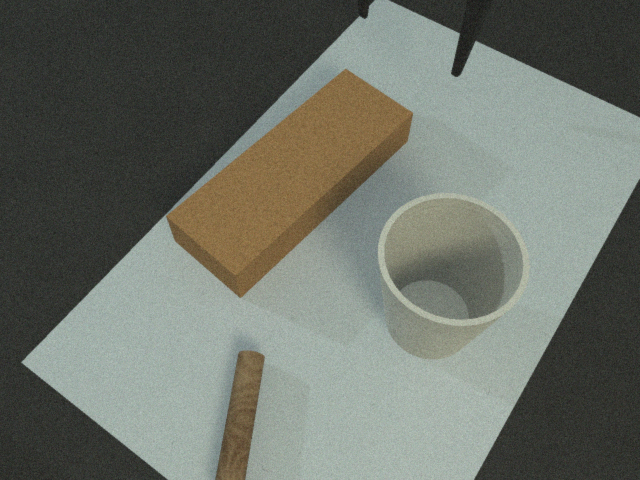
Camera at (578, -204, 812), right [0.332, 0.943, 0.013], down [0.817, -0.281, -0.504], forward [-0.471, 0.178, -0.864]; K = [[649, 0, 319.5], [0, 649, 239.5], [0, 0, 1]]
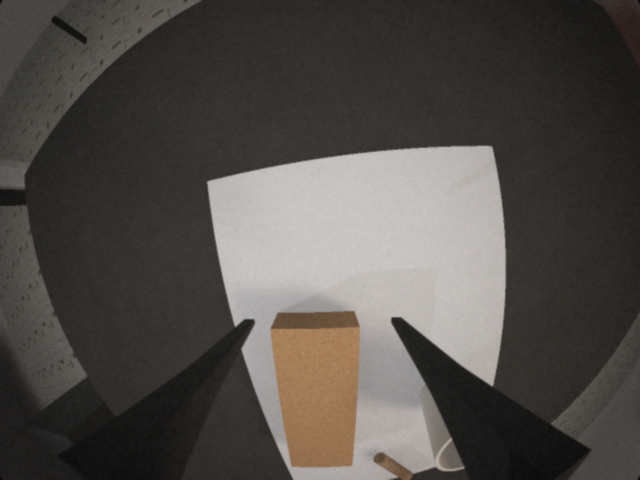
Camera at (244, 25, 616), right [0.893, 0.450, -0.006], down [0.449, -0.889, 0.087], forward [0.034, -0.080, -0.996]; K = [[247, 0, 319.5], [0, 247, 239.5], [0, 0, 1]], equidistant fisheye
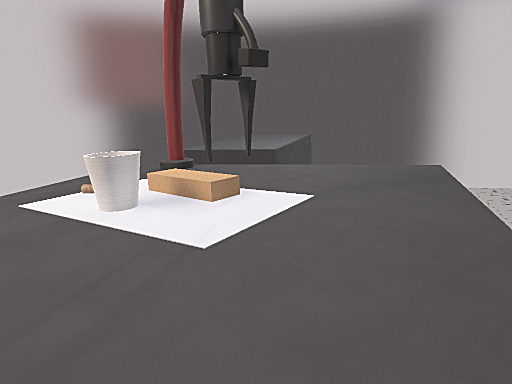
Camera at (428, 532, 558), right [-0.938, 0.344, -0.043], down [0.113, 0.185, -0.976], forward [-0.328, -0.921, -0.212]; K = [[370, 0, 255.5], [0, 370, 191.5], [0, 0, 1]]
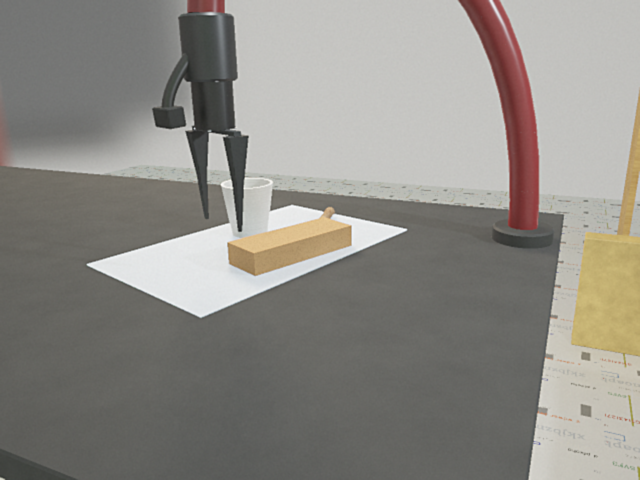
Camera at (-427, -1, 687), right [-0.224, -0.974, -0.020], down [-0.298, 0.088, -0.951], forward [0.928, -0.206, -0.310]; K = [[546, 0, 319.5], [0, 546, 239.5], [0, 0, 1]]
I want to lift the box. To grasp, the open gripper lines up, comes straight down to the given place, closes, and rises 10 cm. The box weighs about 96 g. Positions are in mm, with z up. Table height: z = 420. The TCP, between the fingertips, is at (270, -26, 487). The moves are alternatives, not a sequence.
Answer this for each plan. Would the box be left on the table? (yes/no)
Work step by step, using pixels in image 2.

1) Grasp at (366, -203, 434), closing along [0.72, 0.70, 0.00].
Open fingertips: (294, 460) and (360, 448)
Their height above the table: 14 mm
Way in: clear.
The fingers overlap it by 19 mm from their tips.
They meet a corner or a slope.
That's too steep for friction to hold.
Answer: yes

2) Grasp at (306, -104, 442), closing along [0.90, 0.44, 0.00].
Open fingertips: (273, 387) and (363, 388)
Their height above the table: 22 mm
Way in: clear.
The fingers overlap it by 11 mm from their tips.
Width at the pads: 64 mm
Once gripped, the pads press on it head-on.
Weight: about 96 g
Center of mass: (319, 404), 24 mm horizontally from the middle of where it's gripped
The pads can hold that.
Answer: no

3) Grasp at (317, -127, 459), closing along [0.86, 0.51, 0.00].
Open fingertips: (272, 421) and (363, 418)
Their height above the table: 39 mm
Way in: clear.
Between the pads: nothing. They close 6 mm short of it.
Answer: yes

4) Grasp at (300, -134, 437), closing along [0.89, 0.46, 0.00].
Open fingertips: (257, 402) and (340, 404)
Their height above the table: 17 mm
Way in: a finger hits the box at (341, 416).
Answer: yes

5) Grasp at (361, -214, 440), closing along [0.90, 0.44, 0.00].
Open fingertips: (284, 461) and (353, 462)
Their height above the table: 20 mm
Way in: clear.
Between the pads: nothing. They close 6 mm to the side of it.
Answer: yes

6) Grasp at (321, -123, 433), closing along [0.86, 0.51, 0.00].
Open fingertips: (281, 402) and (364, 399)
Their height above the table: 13 mm
Way in: clear.
The fingers overlap it by 19 mm from their tips.
Width at the pads: 64 mm
Once gripped, the pads press on it head-on.
Weight: about 96 g
Center of mass: (319, 404), 1 mm horizontally from the middle of where it's gripped
The pads can hold that.
Answer: no

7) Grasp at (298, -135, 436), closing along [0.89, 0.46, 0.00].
Open fingertips: (254, 400) and (337, 403)
Their height above the table: 16 mm
Way in: a finger hits the box at (339, 416).
Answer: yes
